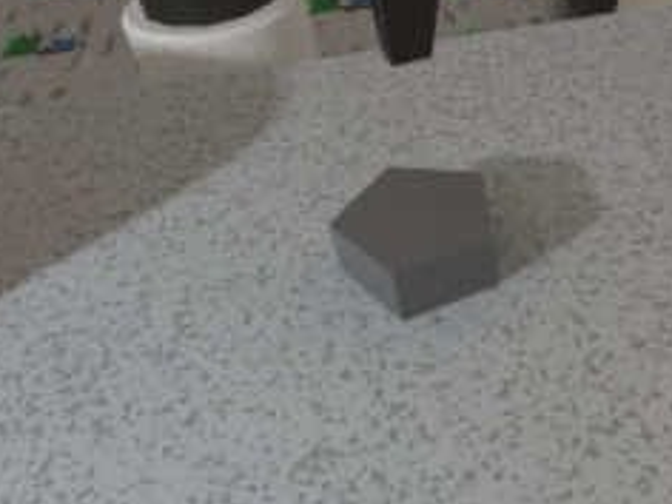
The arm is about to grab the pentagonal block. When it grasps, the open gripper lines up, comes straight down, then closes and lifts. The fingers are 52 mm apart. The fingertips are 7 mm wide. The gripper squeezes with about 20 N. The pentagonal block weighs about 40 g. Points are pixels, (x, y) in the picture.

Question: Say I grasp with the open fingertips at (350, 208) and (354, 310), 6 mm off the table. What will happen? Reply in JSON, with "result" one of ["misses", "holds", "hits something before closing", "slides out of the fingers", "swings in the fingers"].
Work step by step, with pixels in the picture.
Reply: Way in: clear.
The fingers overlap it by 15 mm from their tips.
They meet a corner or a slope.
That's too steep for friction to hold.
Answer: {"result": "slides out of the fingers"}
